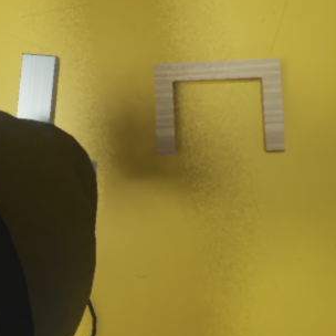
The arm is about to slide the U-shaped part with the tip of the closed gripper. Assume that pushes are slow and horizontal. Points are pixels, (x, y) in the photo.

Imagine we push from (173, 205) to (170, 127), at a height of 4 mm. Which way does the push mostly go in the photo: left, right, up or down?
up

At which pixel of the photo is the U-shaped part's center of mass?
(217, 94)

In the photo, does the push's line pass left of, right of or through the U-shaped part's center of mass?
Left of it

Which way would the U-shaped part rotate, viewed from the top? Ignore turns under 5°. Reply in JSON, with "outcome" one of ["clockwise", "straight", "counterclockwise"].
{"outcome": "clockwise"}
